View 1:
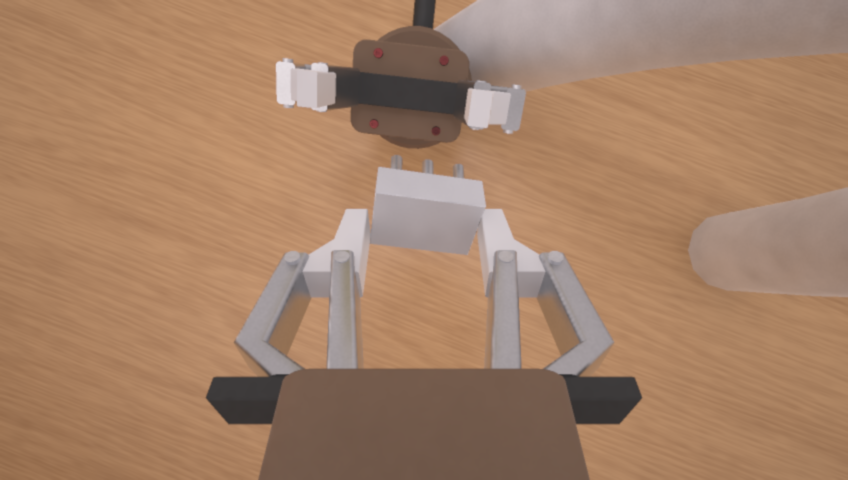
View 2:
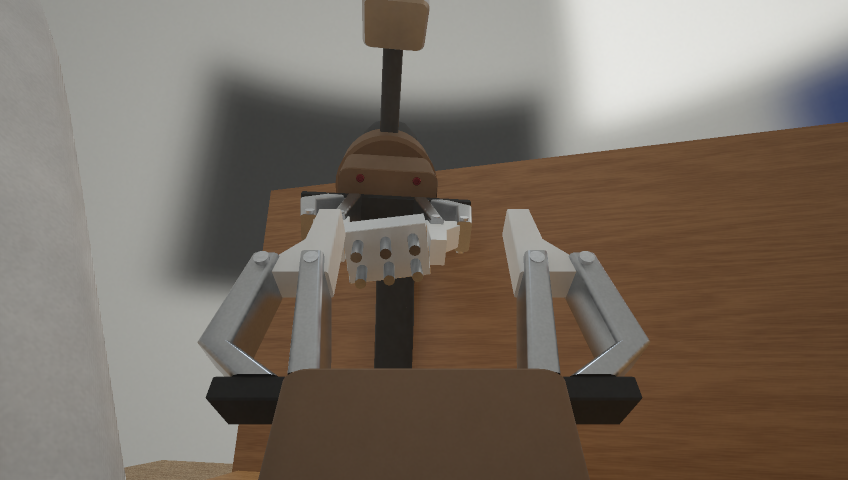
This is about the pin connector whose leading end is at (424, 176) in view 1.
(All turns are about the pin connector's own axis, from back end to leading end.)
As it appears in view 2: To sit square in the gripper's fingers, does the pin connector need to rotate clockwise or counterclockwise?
Clockwise
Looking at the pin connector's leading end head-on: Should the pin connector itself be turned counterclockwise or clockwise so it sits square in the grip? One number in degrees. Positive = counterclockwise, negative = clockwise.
-9.7
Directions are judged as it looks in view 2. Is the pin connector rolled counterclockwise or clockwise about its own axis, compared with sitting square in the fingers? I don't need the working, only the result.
Counterclockwise
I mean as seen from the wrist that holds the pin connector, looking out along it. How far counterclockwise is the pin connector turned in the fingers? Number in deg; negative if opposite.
-9.7
